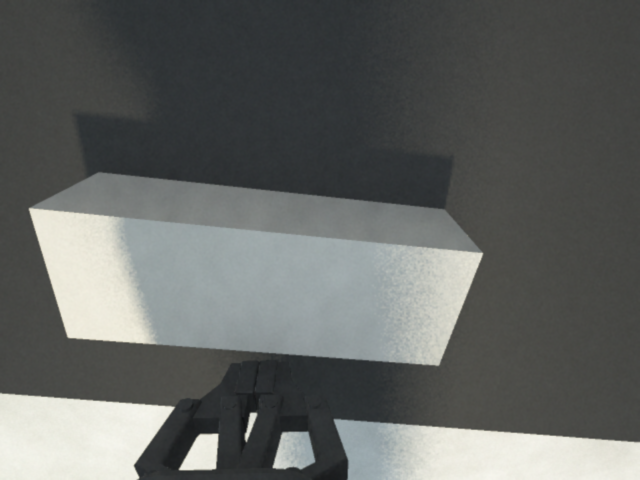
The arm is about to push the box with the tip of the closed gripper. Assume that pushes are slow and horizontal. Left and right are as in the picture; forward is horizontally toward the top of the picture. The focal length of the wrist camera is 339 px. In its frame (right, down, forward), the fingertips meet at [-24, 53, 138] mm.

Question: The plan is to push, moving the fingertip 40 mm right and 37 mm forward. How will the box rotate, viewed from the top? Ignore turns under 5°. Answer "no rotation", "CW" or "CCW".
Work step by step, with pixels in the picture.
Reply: The push goes from [261, 370] to [365, 296].
In the picture, it goes mostly right.
The center of mass is at [269, 269].
The push's line passes below the center of mass.
Pushing right, below the center of mass, turns it counterclockwise.
Answer: CCW

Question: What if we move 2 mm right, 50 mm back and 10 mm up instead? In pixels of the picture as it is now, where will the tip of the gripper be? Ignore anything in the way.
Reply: [270, 467]

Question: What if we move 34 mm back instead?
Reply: [267, 423]
